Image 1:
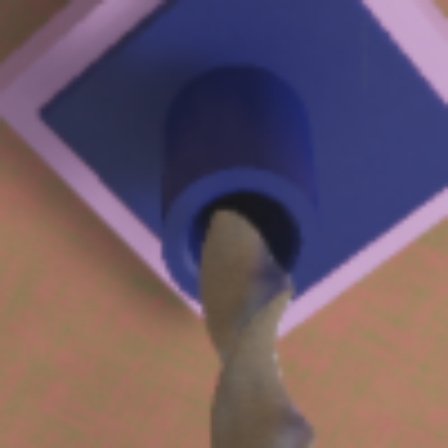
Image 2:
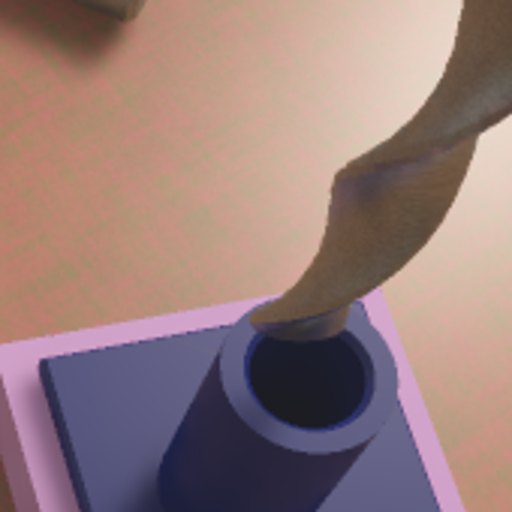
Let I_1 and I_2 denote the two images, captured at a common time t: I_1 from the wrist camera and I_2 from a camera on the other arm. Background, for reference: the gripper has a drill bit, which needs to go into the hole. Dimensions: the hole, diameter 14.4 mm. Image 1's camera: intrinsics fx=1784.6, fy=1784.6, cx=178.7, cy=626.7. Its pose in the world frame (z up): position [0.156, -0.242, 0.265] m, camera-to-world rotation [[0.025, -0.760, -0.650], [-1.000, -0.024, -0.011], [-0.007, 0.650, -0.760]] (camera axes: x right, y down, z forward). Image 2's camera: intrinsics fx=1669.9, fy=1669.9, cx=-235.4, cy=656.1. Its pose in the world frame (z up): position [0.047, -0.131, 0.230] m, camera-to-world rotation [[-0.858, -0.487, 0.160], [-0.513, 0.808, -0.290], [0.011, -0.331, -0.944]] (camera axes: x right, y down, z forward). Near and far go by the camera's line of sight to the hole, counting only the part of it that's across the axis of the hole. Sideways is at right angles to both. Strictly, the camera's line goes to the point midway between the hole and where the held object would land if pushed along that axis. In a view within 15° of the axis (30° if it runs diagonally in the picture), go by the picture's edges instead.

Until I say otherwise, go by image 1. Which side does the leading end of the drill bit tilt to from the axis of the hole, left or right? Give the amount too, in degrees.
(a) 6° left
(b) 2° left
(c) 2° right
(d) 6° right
b
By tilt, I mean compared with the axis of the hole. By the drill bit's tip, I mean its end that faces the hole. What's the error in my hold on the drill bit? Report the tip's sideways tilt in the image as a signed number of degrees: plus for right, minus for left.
-2°
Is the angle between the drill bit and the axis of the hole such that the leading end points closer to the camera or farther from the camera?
Closer
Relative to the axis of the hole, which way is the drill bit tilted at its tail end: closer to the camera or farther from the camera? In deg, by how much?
4° farther
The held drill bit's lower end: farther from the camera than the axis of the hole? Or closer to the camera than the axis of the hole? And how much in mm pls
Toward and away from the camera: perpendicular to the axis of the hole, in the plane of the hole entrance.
4 mm closer
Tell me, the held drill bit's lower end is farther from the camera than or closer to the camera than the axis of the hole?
Closer
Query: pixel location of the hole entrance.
[241, 243]
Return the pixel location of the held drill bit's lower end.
[242, 245]
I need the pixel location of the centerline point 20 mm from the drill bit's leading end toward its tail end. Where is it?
[251, 335]
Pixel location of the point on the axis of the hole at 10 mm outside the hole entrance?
[242, 280]
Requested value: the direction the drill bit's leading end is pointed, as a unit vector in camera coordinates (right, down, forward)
[-0.03, -0.70, 0.72]
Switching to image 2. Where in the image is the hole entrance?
[309, 372]
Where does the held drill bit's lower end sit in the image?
[297, 321]
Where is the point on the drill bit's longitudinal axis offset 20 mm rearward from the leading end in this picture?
[370, 223]
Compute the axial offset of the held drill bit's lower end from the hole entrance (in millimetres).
9
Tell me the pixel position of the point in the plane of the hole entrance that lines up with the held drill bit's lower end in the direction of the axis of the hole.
[275, 358]
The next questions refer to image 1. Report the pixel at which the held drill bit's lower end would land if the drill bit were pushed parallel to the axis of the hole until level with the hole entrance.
[240, 213]
